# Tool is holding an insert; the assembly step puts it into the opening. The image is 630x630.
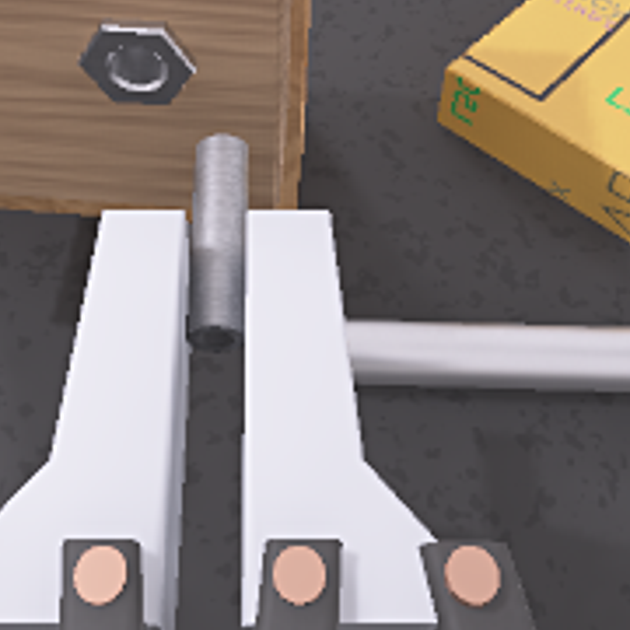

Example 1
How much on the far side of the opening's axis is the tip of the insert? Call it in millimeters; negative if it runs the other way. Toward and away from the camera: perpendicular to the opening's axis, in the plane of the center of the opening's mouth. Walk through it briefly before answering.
Tip at (222, 151), opening at (136, 69)
Gap along the axis ≈ 11.3 mm
Pushed straight in, it lands at (231, 92)
Its miss has a component of 3.6 px away from the camera
Scale that way ≈ 4.9 px/mm
Offset = 3.6 / 4.9 = 0.7 mm
=> +0.7
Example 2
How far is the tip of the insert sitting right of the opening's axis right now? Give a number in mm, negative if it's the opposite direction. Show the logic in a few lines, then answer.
Tip at (222, 151), opening at (136, 69)
Gap along the axis ≈ 11.3 mm
Pushed straight in, it lands at (231, 92)
Its miss has a component of 98.0 px right
Scale that way ≈ 6.99 px/mm
Offset = 98.0 / 6.99 = 14.0 mm
=> +14.0
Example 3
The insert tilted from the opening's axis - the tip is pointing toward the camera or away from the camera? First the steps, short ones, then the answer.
If it were straight, the insert would be seen about 49° from end-on
It's seen about 54° from end-on
Its tail end leans 54 - 49 = 5° away from the camera, so its tip points toward the camera
=> toward
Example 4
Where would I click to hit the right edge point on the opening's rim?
(162, 74)
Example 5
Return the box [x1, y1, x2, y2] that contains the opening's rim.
[109, 49, 162, 88]
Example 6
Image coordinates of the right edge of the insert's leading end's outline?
(248, 154)
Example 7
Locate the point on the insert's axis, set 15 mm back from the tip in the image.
(219, 248)
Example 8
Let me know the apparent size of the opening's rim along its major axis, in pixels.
53
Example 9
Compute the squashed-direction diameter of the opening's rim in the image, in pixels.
37
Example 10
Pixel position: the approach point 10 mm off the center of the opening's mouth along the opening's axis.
(122, 120)
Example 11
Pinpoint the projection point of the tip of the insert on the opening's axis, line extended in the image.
(121, 127)
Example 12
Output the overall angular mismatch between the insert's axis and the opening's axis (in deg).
7
